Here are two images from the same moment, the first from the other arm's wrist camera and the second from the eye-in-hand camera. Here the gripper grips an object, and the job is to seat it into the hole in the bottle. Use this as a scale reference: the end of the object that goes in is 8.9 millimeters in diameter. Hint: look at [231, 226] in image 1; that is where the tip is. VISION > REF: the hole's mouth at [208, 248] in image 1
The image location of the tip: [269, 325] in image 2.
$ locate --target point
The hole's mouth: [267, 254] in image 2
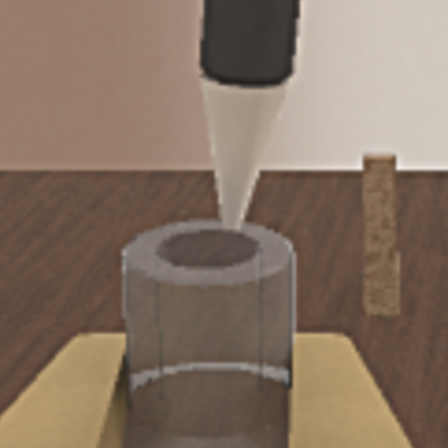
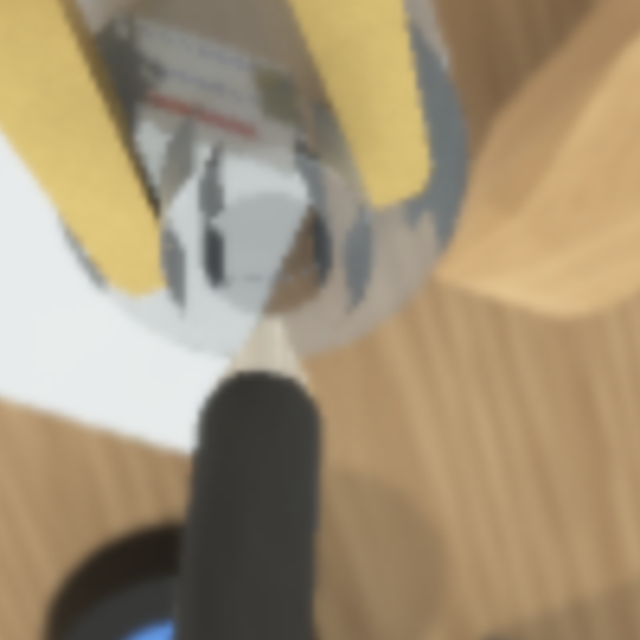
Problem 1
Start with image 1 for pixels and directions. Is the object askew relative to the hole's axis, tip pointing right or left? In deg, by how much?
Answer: left, 6°

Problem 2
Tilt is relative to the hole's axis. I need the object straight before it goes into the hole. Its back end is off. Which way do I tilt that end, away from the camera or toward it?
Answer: Toward the camera.

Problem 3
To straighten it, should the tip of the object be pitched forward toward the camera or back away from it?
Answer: The tip should be pitched back away from the camera.

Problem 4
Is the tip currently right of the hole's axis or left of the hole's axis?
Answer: right

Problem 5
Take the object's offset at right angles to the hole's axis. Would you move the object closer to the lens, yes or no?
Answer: Yes

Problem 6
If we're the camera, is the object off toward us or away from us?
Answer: away from us
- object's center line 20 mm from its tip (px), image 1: [249, 33]
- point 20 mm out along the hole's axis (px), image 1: [203, 52]
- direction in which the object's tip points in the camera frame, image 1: [-0.10, 0.96, 0.28]
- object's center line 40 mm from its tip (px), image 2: [245, 597]
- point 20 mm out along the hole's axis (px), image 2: [275, 350]
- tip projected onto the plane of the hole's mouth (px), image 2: [268, 324]
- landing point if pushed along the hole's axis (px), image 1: [231, 228]
